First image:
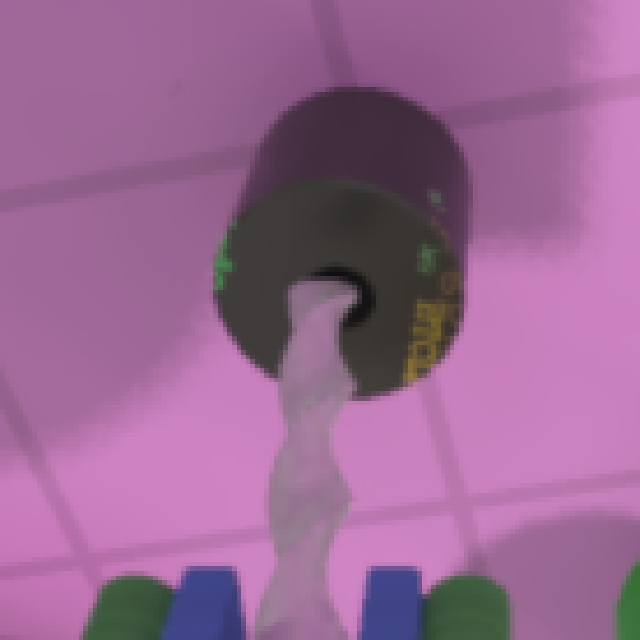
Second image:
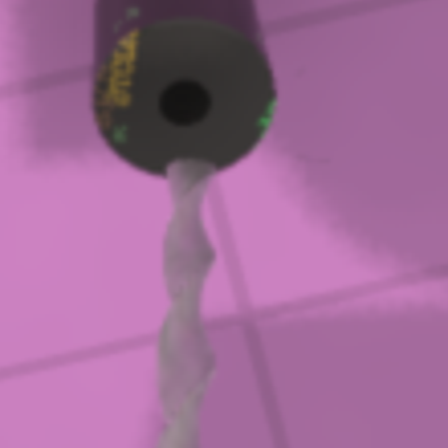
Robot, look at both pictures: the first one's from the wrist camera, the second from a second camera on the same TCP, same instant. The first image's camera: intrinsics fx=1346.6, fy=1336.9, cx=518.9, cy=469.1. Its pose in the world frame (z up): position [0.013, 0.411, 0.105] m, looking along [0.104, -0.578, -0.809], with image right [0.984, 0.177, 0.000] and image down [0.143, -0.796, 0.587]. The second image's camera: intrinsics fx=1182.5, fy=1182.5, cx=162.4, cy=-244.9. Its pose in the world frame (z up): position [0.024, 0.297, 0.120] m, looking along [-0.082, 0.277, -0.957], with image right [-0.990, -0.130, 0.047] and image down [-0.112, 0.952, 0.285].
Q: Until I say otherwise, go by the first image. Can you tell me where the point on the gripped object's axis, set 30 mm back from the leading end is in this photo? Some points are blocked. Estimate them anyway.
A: (306, 580)
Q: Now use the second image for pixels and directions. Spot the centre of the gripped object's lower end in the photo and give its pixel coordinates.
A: (191, 169)
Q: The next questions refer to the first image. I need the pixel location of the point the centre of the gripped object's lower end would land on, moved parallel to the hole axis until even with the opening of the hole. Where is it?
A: (332, 255)
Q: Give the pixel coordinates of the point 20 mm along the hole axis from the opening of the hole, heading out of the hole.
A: (303, 457)
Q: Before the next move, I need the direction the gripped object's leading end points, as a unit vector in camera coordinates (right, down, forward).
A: [-0.09, -0.58, 0.81]
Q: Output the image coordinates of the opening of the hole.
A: (339, 298)
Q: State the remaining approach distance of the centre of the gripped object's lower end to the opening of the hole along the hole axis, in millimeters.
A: 5.8 mm
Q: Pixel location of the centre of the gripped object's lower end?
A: (323, 294)
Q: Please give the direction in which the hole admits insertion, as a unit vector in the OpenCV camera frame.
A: [0.00, -0.59, 0.81]
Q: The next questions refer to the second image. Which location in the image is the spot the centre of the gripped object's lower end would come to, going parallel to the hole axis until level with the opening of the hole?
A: (187, 133)
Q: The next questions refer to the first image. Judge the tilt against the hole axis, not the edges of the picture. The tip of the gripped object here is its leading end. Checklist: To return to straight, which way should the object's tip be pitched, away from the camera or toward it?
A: The tip should be pitched 2° toward the camera.
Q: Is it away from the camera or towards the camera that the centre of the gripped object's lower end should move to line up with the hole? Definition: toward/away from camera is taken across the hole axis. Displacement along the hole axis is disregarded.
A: Away
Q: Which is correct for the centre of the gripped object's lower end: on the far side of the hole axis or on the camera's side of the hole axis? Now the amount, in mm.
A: Camera's side, 3.3 mm
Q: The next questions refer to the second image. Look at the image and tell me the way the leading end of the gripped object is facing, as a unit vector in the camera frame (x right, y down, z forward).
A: [0.04, -0.29, 0.95]
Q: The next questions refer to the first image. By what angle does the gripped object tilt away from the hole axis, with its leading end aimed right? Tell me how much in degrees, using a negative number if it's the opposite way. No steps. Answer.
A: -5
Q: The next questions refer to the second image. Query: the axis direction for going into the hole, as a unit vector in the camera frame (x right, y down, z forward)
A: [-0.05, -0.29, 0.96]
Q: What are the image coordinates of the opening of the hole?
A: (184, 103)
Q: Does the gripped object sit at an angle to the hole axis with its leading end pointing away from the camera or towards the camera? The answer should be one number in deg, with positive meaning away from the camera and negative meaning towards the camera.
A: 0
